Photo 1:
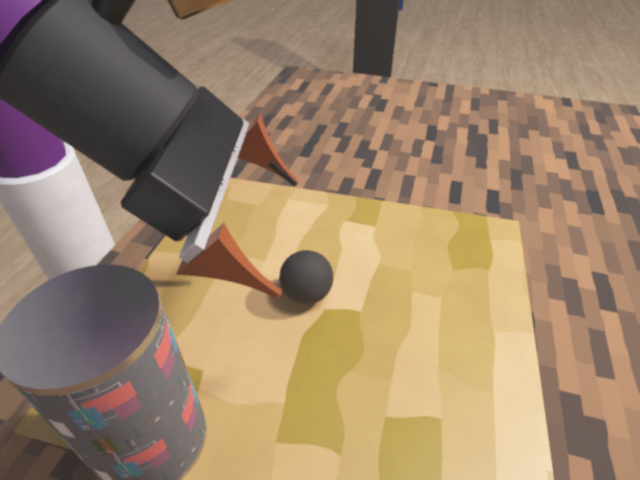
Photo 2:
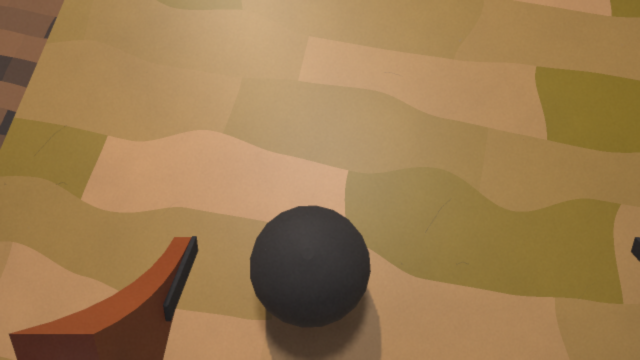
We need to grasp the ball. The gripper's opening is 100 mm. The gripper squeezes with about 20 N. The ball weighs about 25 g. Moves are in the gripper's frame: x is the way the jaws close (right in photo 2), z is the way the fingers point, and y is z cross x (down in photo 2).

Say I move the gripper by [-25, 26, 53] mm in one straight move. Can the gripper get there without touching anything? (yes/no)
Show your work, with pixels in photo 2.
Path of the gripper's tip: [413, 243] to [313, 225]
Height above the table: 92 mm to 36 mm
Nothing is in the way.
Answer: yes

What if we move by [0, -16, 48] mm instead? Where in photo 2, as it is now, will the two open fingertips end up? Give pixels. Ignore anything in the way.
[226, 109] and [563, 108]
